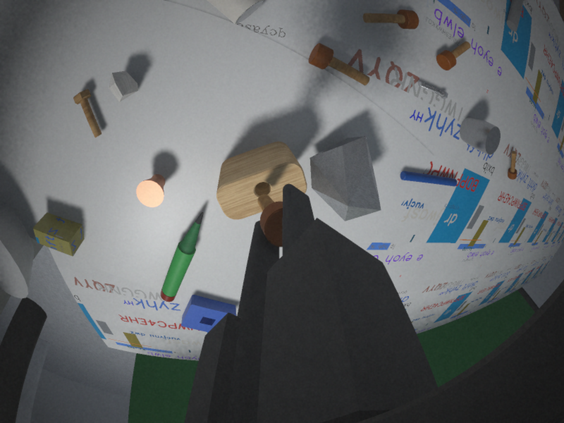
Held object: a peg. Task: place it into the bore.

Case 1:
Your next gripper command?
Tilt the peg's back end 8 deg left and 15 deg to the far side, pivoting on its tip. Move the peg 1.5 mm to the near side. Then guide it straight in.
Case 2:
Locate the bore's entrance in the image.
(262, 189)
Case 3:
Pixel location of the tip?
(264, 200)
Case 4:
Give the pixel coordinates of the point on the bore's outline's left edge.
(254, 191)
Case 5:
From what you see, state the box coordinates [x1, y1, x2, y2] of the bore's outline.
[254, 182, 270, 196]
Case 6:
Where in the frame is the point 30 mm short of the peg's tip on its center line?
(279, 220)
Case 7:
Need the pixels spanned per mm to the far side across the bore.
1.7
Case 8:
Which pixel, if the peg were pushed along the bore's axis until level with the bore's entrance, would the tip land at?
(262, 192)
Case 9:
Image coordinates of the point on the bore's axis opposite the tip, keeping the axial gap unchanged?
(264, 197)
